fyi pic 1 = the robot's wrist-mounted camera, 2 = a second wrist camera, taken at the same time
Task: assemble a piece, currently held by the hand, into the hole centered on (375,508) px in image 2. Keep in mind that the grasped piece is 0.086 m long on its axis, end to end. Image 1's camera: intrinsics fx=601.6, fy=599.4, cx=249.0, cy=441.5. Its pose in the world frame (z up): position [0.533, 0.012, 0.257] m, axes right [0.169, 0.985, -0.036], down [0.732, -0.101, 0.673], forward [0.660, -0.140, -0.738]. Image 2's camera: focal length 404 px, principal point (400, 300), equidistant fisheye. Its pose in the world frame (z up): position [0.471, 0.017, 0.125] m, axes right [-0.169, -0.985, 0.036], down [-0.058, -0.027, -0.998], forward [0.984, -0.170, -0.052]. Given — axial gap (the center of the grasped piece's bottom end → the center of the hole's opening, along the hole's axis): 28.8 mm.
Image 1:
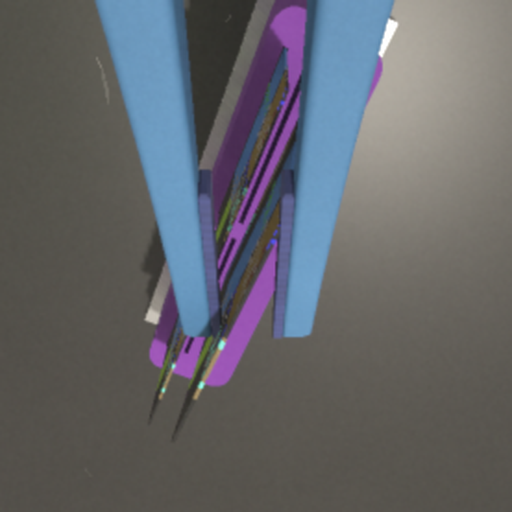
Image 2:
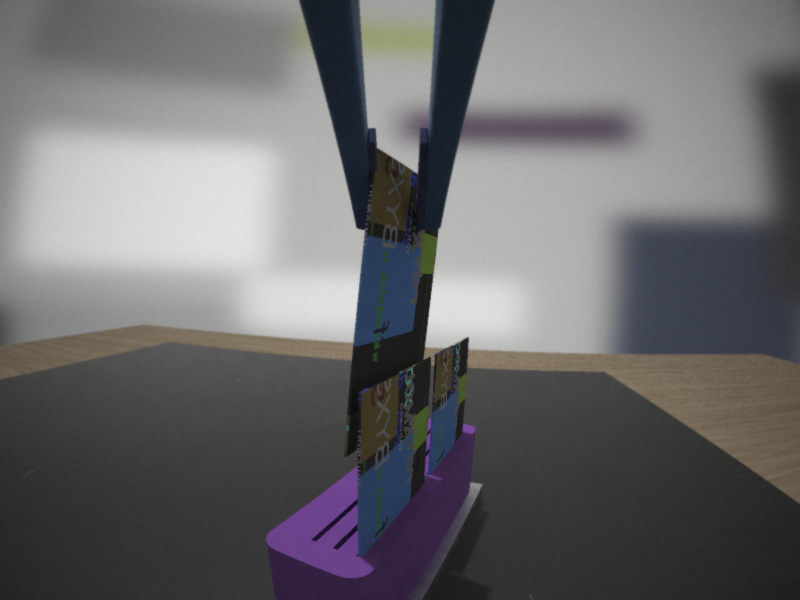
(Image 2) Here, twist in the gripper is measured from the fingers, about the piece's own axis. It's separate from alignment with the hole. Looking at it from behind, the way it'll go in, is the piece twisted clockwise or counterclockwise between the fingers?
clockwise

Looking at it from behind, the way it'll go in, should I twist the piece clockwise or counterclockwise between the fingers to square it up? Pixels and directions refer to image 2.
counterclockwise

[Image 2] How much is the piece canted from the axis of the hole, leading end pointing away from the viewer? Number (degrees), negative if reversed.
2

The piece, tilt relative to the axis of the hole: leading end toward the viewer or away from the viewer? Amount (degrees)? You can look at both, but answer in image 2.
away, 2°

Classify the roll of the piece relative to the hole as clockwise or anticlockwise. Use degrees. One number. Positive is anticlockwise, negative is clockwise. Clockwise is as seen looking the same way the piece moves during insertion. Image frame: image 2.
-1

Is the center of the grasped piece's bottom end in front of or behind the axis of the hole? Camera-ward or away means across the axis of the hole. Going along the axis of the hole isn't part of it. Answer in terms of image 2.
behind

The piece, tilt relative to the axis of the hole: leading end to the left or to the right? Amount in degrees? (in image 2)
left, 4°

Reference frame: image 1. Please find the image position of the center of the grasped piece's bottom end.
(261, 200)

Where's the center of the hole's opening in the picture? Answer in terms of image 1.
(272, 148)

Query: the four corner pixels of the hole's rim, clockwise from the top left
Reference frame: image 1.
(306, 59), (312, 62), (243, 223), (238, 221)

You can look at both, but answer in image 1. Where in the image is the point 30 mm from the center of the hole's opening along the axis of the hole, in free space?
(271, 180)

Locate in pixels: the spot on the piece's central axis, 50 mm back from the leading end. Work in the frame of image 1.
(241, 271)

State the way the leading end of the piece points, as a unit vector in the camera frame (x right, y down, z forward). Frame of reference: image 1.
[0.11, -0.64, 0.76]

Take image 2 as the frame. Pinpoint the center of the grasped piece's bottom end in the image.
(386, 428)

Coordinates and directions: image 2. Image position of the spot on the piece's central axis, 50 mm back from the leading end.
(402, 282)

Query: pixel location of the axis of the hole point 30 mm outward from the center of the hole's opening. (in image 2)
(377, 431)

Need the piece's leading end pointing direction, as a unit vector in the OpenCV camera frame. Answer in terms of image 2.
[-0.11, 0.99, 0.09]

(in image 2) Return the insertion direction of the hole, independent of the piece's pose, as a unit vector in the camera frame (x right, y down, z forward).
[-0.04, 1.00, 0.05]

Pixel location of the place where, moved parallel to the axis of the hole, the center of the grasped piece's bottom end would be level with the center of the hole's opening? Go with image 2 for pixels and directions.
(384, 499)

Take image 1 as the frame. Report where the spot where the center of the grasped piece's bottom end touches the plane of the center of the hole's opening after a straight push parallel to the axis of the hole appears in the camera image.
(263, 168)

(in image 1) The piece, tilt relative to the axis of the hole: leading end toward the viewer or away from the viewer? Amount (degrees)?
away, 2°

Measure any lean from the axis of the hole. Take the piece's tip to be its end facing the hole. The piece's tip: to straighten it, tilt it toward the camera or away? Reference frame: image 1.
Toward, by 2°.
